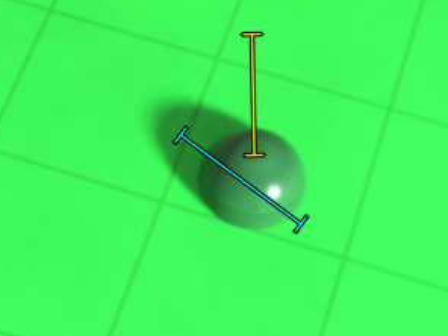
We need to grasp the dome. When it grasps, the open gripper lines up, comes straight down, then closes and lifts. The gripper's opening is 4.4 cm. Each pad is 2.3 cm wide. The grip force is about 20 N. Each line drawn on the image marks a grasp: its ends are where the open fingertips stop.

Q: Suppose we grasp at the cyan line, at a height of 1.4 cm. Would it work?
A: No
